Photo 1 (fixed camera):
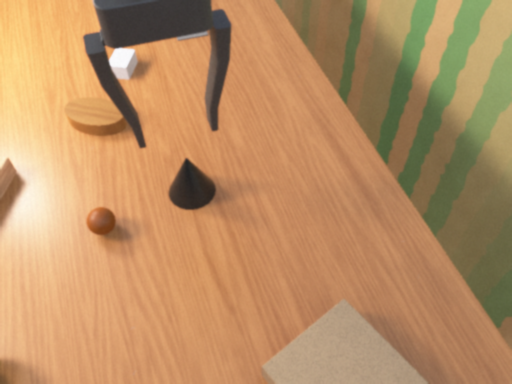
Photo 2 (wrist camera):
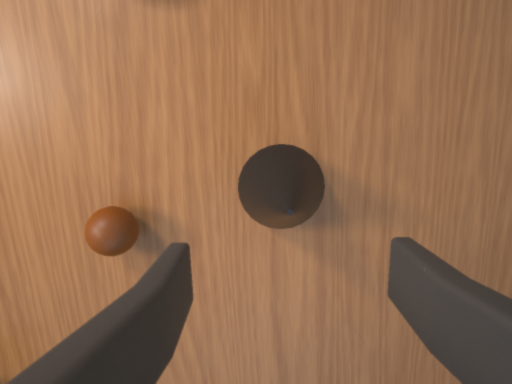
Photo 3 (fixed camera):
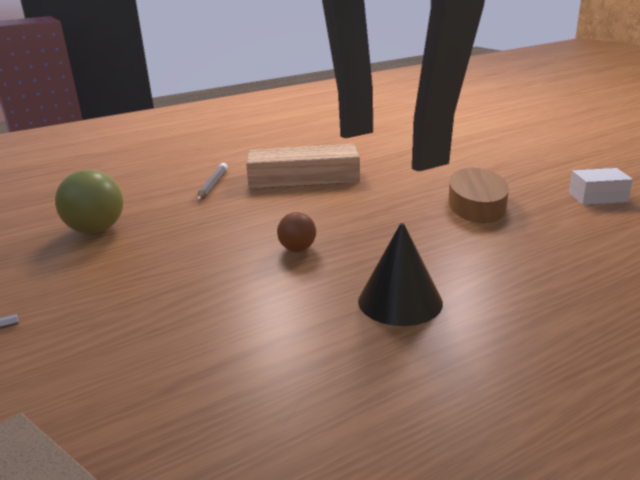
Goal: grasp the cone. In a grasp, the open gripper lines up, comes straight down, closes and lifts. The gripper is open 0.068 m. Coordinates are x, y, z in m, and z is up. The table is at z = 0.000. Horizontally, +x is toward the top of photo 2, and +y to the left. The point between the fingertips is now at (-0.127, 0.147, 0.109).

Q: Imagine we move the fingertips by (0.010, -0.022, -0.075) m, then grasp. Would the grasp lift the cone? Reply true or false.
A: true

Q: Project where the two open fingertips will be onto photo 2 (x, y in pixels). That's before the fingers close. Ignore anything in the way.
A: (256, 195) and (377, 192)

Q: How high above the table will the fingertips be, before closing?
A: 0.035 m
